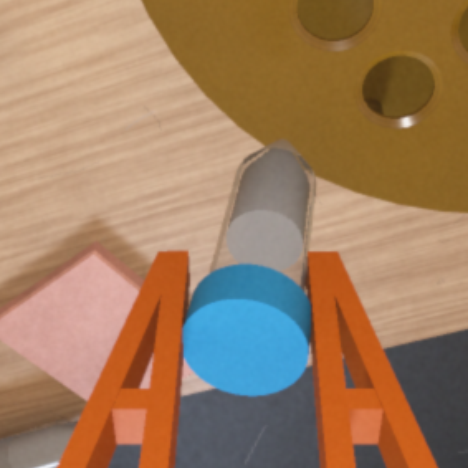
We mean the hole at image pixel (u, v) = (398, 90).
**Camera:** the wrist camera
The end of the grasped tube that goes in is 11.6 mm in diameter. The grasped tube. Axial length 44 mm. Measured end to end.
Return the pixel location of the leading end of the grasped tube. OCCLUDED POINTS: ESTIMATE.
(282, 147)
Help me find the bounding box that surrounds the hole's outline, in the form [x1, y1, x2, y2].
[362, 57, 435, 121]
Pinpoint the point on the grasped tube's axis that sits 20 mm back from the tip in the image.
(268, 222)
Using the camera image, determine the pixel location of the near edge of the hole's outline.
(395, 58)
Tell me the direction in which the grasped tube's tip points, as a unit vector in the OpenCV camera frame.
[0.12, -0.52, 0.85]
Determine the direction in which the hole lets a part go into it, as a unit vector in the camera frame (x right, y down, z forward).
[0.01, -0.58, 0.82]
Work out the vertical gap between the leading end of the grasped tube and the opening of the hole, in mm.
16.6
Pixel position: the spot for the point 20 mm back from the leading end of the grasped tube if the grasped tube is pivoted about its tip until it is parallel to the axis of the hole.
(284, 230)
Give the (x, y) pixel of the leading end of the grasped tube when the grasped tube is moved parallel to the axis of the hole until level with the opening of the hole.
(281, 93)
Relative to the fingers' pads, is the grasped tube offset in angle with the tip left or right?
Right
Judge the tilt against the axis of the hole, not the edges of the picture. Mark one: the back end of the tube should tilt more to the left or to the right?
right
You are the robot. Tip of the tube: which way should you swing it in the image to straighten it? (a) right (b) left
b
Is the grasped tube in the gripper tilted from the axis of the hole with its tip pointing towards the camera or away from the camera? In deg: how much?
5 degrees away
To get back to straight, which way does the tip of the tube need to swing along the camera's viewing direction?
Toward the camera
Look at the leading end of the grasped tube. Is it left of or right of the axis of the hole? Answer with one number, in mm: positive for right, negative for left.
-19.6
